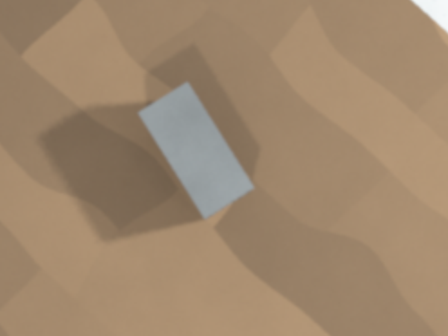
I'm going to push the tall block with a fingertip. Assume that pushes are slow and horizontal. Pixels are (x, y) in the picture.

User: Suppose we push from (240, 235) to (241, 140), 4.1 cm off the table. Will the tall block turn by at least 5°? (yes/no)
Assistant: yes
